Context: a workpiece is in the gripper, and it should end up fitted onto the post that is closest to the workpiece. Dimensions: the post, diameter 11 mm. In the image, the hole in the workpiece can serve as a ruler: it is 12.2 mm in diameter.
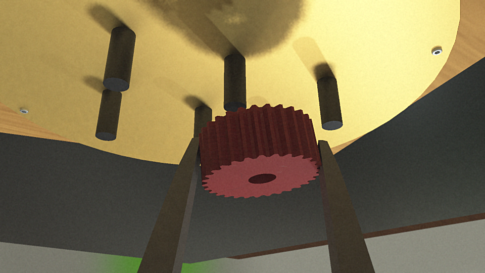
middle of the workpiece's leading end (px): (255, 133)
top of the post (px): (235, 107)
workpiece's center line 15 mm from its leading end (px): (260, 164)
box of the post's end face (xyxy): [223, 101, 246, 112]
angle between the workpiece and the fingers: 25 degrees
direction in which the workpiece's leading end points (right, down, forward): [-0.12, -0.89, 0.44]
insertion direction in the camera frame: [-0.01, -0.90, 0.43]
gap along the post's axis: 16.4 mm
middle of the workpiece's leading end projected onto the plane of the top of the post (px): (254, 102)
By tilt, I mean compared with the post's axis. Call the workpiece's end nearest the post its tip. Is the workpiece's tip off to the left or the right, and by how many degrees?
The left, 6°
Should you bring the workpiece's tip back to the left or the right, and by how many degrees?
The right, 6°
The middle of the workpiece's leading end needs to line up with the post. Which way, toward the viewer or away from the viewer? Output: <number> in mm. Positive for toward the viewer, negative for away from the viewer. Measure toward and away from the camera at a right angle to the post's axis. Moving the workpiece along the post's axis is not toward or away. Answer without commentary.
-4.5
